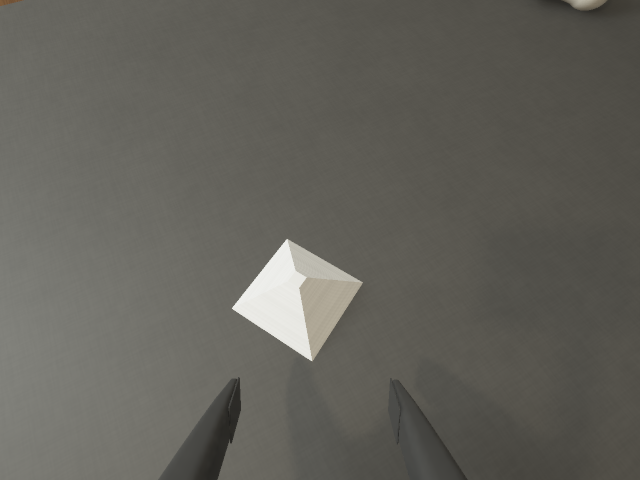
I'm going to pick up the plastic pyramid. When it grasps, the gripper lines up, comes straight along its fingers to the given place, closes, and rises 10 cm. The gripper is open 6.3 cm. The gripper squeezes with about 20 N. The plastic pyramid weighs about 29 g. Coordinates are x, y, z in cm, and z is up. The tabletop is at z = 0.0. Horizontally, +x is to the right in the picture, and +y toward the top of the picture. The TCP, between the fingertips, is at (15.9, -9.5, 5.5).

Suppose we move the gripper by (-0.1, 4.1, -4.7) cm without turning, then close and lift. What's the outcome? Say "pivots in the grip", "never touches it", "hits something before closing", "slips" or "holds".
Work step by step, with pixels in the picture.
Open fingertips: (259, 331) and (368, 332)
Their height above the table: 0.8 cm
Way in: clear.
The fingers overlap it by 0.3 cm from their tips.
They meet a corner or a slope.
That's too steep for friction to hold.
Answer: slips

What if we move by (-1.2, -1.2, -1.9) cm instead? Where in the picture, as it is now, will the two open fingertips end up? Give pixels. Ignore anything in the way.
(218, 428) and (358, 428)

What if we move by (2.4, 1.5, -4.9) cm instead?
(300, 380) and (415, 381)

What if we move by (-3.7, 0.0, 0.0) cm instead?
(153, 393) and (302, 394)
